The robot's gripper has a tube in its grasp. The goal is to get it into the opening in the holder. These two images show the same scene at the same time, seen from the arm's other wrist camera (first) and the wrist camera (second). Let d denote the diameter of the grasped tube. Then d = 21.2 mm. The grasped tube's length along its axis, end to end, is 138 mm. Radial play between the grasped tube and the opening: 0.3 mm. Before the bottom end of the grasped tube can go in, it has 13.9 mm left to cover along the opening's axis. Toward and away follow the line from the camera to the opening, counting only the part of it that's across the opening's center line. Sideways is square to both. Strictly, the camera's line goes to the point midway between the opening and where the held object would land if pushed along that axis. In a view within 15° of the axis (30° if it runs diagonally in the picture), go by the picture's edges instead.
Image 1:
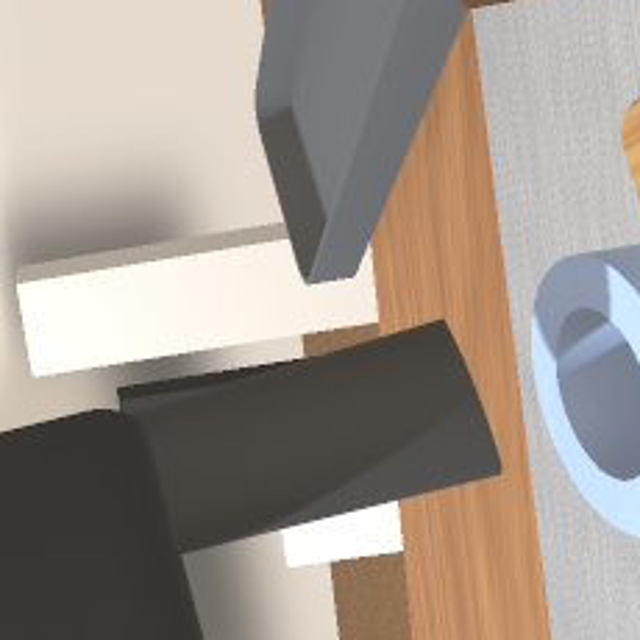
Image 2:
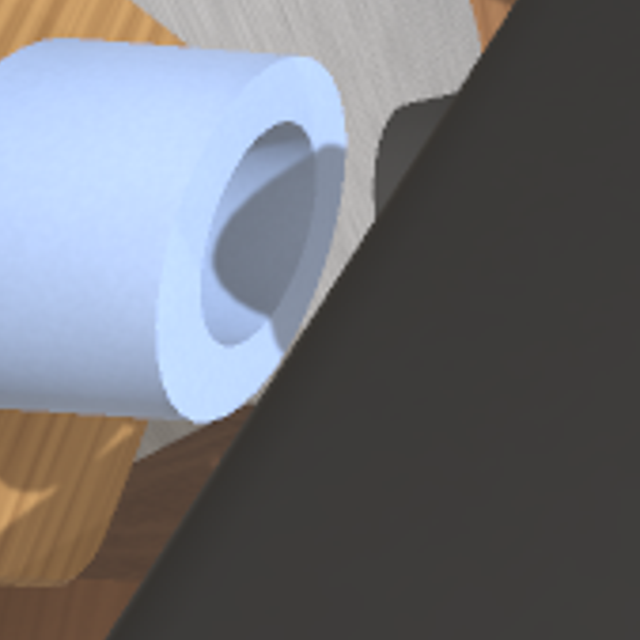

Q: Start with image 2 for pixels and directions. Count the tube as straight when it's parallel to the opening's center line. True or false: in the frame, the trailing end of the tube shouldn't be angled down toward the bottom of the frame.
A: False

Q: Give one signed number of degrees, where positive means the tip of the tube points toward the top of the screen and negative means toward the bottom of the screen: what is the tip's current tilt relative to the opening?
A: -17

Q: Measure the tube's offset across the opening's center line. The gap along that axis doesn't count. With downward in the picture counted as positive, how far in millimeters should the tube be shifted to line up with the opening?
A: +4 mm

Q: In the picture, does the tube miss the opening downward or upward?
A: It misses upward in the picture.

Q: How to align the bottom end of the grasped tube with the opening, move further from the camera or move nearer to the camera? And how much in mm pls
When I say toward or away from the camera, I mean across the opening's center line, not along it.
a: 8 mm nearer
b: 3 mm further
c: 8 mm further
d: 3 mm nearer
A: d

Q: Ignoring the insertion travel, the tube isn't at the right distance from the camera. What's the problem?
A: It's too far from the camera.

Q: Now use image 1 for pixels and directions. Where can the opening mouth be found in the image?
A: (600, 393)

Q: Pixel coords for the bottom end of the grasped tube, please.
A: (470, 395)

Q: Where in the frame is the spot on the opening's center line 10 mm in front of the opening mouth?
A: (519, 405)

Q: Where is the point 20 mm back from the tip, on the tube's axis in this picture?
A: (319, 437)

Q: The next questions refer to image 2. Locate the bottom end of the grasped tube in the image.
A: (418, 203)

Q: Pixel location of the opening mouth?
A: (262, 230)

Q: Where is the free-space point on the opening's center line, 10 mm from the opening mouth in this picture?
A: (360, 237)

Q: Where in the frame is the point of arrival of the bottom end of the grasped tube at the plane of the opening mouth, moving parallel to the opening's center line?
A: (286, 193)

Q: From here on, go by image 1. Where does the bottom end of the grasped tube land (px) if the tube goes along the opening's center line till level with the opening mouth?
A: (579, 378)

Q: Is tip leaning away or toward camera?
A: toward
